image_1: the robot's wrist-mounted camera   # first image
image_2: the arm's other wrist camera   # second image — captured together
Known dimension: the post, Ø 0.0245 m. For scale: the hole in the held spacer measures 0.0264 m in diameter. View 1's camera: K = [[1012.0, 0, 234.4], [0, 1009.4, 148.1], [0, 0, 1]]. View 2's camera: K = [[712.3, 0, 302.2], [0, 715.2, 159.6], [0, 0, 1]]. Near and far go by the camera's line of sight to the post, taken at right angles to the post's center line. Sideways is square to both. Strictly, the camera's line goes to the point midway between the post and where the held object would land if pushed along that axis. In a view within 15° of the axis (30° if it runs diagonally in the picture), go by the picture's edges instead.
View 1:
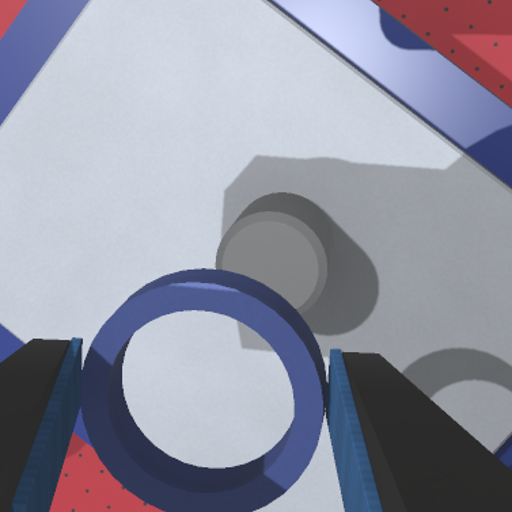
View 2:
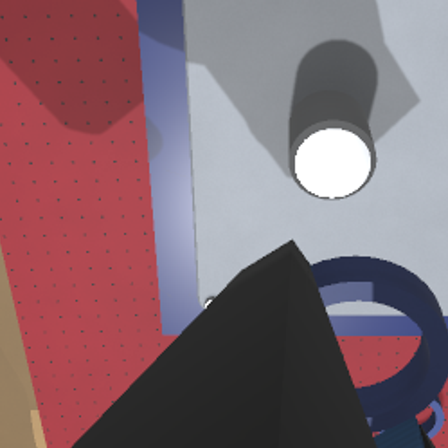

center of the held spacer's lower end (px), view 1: [209, 382]
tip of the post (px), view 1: [269, 268]
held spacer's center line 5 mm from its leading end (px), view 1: [203, 395]
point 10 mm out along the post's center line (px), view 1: [263, 280]
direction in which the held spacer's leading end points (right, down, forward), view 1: [0.16, -0.13, 0.98]
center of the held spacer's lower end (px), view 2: [351, 333]
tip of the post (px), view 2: [333, 163]
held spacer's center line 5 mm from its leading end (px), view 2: [353, 351]
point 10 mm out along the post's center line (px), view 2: [335, 180]
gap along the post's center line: 71.0 mm
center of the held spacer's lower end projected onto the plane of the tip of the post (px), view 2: [329, 165]
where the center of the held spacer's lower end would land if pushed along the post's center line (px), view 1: [270, 264]

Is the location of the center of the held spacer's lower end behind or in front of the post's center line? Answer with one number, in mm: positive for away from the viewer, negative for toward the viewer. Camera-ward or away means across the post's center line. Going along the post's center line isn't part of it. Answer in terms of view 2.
0.3

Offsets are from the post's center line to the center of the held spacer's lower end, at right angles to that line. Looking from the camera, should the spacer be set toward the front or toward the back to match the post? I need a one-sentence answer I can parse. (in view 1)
It should be set toward the back.

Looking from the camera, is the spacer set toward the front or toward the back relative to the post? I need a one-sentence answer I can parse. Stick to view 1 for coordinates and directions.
It is set toward the front.

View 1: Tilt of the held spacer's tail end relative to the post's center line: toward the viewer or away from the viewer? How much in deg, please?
0.0°
